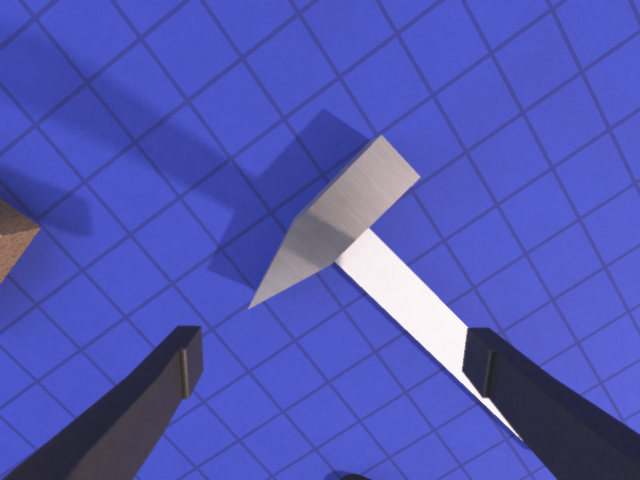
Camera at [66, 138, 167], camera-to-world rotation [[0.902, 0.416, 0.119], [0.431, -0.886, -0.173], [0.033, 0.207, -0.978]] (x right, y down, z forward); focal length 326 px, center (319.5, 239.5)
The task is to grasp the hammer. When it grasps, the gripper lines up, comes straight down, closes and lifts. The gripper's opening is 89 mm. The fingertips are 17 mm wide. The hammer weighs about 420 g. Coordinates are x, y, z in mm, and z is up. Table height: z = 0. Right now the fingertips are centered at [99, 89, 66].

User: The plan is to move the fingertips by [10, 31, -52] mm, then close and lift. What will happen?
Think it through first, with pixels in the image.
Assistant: Open fingertips: [280, 244] and [463, 247]
Their height above the table: 15 mm
Way in: a finger hits the hammer at [277, 252].
Answer: A finger hits the hammer on the way in.

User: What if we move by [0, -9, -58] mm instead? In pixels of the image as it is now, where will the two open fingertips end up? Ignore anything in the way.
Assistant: [232, 302] and [403, 304]

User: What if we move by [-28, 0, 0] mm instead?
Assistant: [122, 316] and [393, 318]
